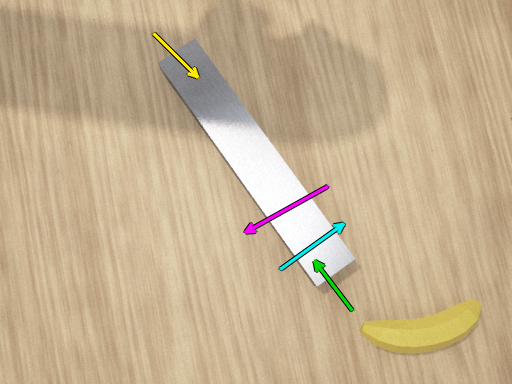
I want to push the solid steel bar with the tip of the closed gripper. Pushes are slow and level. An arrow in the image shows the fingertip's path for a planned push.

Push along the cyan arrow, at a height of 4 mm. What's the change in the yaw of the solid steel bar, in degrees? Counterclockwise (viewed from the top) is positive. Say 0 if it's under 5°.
22
